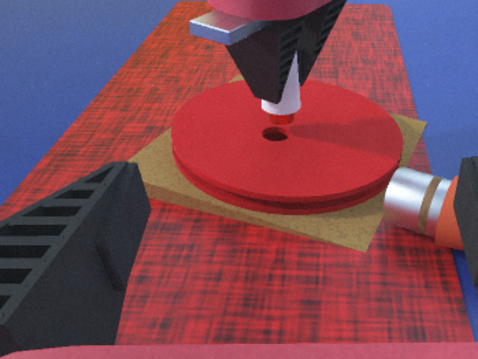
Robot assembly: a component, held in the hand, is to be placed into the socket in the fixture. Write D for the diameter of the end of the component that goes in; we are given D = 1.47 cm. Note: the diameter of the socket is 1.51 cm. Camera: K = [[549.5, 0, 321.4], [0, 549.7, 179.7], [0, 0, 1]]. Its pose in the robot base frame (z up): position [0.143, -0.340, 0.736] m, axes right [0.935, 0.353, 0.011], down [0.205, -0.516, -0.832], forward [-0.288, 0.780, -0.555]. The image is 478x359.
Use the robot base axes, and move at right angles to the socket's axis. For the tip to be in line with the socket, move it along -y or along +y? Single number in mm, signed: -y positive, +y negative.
5
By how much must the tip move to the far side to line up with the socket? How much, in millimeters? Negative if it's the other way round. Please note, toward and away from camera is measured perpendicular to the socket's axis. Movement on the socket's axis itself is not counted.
-5
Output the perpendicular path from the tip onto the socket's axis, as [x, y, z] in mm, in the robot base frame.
[-0.5, -5.4, 0.0]
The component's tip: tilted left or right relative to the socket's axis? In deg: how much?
Right, 3 degrees
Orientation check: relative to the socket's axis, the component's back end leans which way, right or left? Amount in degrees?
Left, 3 degrees
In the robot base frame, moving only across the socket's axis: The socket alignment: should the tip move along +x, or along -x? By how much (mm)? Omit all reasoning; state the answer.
-x, 1 mm
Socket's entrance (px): x=275, y=133
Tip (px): x=281, y=118
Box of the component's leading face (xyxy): [268, 112, 294, 124]
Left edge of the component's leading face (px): x=268, y=118
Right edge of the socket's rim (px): x=289, y=134
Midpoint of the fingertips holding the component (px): x=279, y=90
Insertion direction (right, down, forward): [-0.09, 0.81, 0.58]
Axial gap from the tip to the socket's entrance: 7 mm
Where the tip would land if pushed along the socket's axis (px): x=280, y=129
